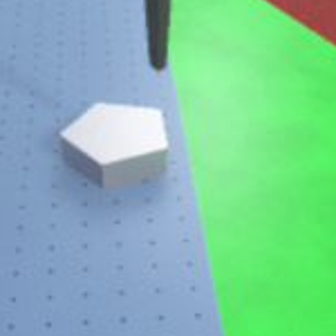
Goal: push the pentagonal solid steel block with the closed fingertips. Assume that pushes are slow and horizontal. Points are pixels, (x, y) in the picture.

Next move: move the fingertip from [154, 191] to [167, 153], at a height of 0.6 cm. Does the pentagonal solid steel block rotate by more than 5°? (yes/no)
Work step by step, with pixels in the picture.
In the picture, it goes mostly up.
The center of mass is at [117, 143].
The push's line passes right of the center of mass.
Pushing up, right of the center of mass, turns it counterclockwise.
Answer: yes
